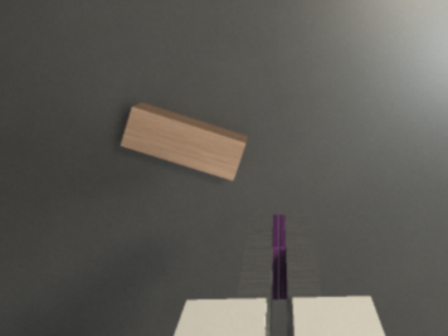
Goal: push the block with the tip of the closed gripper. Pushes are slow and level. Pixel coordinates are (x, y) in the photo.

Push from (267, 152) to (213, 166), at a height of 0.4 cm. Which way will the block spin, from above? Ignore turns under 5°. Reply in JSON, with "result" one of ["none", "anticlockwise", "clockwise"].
{"result": "clockwise"}
